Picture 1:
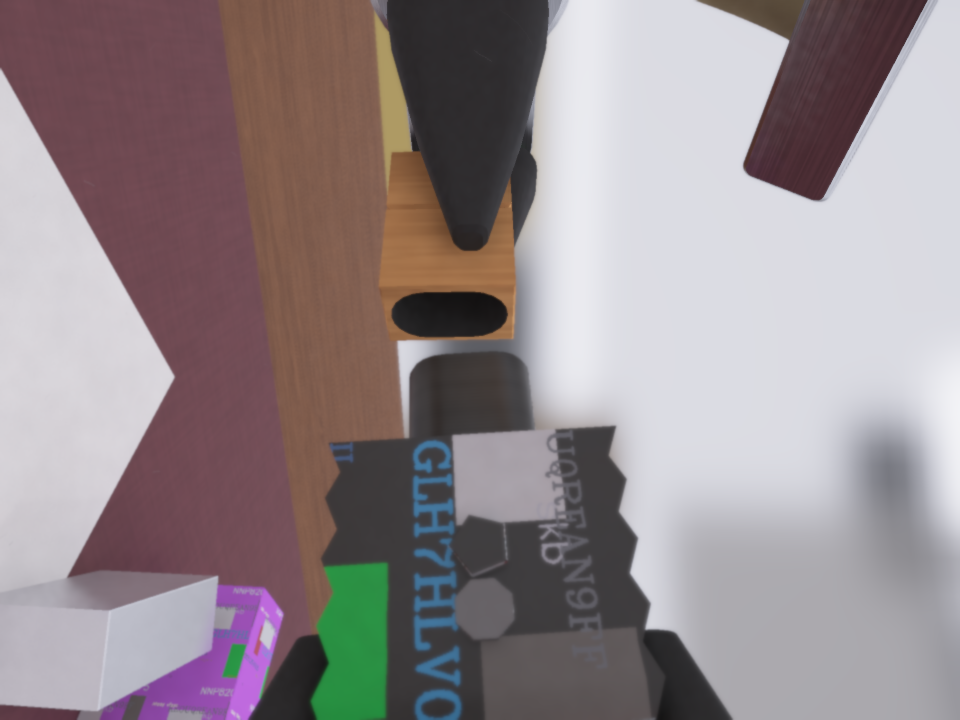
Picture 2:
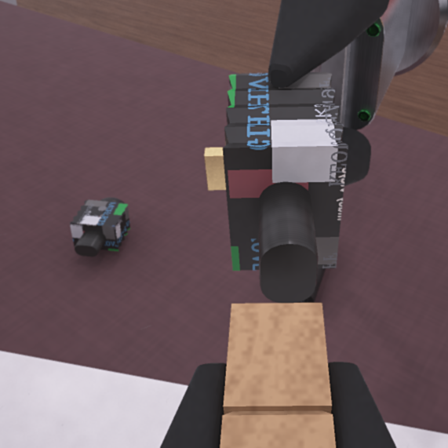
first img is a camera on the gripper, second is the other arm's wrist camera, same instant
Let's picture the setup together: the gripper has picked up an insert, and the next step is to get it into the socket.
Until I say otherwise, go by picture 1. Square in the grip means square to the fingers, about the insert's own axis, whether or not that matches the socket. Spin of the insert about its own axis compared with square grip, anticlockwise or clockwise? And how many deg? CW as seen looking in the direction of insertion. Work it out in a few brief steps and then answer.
Across its tip, its midline runs from (412, 374) to (524, 368)
Square in the fingers, that would run from (412, 374) to (524, 368)
So it's rolled about 0°
Answer: 0°
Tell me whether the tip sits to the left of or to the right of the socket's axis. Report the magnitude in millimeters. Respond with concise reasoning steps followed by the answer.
Tip at (468, 371), socket at (449, 315)
Gap along the axis ≈ 14.7 mm
Pushed straight in, it lands at (468, 306)
Its miss has a component of 18.8 px to the right
Scale that way ≈ 5.23 px/mm
Offset = 18.8 / 5.23 = 3.6 mm
Answer: 3.6 mm right
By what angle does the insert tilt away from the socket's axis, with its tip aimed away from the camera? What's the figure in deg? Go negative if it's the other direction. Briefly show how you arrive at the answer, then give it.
Tip at (468, 371)
50 mm back along its center line: (487, 680)
If it were straight, that would be at (469, 680)
The difference has a component of 1.3 px further from the camera
At about 1.24 px/mm, that's 1.3 / 1.24 = 1.0 mm
Its back end leans asin(1.0 / 50) = 1° that way, so its tip points nearer to the camera
Answer: -1
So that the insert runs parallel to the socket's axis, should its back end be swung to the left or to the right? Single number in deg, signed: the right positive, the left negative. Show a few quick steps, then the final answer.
Tip at (468, 371)
50 mm back along its center line: (487, 680)
If it were straight, that would be at (469, 680)
The difference has a component of 18.6 px to the right
At about 7.34 px/mm, that's 18.6 / 7.34 = 2.5 mm
Its back end leans asin(2.5 / 50) = 3° that way, so its tip points to the left
Answer: -3
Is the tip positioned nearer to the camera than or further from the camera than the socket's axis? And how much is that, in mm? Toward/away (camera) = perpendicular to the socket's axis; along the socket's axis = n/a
2.8 mm nearer
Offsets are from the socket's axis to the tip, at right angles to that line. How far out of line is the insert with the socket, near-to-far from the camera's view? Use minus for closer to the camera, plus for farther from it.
-2.8 mm
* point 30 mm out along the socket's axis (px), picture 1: (447, 456)
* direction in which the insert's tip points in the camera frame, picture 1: [-0.06, -0.84, 0.54]
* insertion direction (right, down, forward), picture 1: [-0.01, -0.83, 0.56]
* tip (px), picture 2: (288, 275)
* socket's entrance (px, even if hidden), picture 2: (277, 343)
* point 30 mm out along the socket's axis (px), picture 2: (276, 239)
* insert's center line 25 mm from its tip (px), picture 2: (284, 199)
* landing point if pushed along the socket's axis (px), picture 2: (290, 331)
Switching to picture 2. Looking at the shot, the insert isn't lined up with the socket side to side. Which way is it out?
Right
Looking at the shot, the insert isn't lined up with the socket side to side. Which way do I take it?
Left
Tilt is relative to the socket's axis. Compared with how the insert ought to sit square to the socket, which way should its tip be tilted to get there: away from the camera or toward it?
Toward it
